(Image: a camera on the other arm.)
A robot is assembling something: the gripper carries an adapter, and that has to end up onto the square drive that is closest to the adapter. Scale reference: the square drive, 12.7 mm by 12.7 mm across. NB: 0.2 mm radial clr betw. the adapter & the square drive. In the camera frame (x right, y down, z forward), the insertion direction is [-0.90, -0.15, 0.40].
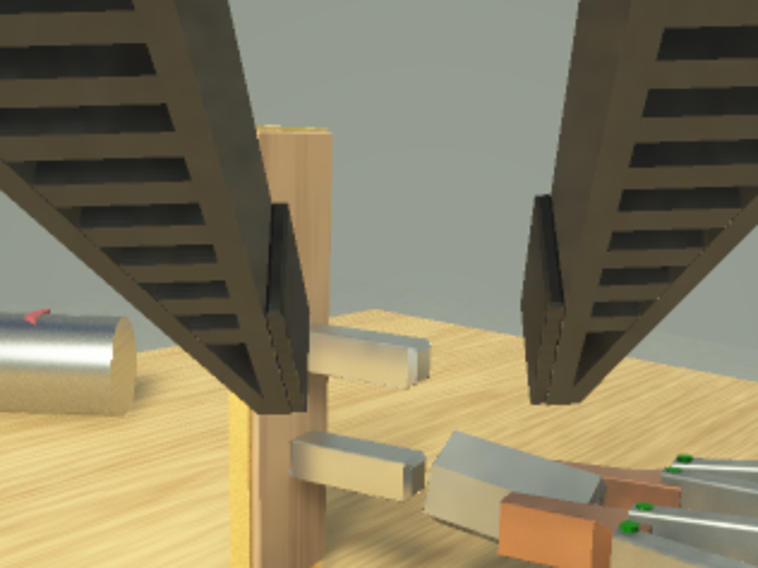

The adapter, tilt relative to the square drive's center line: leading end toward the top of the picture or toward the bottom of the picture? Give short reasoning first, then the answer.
Leading end at [445, 476]
10 mm back along its center line: [476, 487]
If it were straight, that would be at [477, 483]
The difference has a component of 4.0 px toward the bottom of the picture
At about 3.5 px/mm, that's 4.0 / 3.5 = 1.1 mm
Its tail end leans asin(1.1 / 10) = 6° that way, so its leading end points toward the top of the picture
=> up

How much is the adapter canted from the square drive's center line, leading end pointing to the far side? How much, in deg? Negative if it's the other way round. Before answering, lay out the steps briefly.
If it were straight, the adapter would be seen about 68° from end-on
It's seen about 71° from end-on
Its tail end leans 71 - 68 = 3° to the far side, so its leading end points to the near side
=> -3

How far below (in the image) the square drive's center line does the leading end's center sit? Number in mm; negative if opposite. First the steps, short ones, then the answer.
Leading end at [445, 476], square drive at [418, 477]
Gap along the axis ≈ 8.3 mm
Pushed straight on, it lands at [419, 471]
Its miss has a component of 6.5 px toward the top of the picture
Scale that way ≈ 3.42 px/mm
Offset = 6.5 / 3.42 = 1.9 mm
=> -1.9

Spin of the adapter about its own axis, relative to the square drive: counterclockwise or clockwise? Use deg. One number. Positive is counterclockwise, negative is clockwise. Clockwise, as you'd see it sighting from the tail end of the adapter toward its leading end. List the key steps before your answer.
Across its leading end, its midline runs from [437, 519] to [453, 432]
Matched to the square drive, that would run from [437, 518] to [453, 433]
So it's rolled about 2° clockwise
=> -2

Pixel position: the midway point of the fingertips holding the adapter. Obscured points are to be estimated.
[527, 504]

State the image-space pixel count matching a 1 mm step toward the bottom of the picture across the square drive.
3.4

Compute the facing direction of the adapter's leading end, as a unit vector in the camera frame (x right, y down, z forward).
[-0.89, -0.27, 0.36]

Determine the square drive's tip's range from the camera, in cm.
28.9 cm
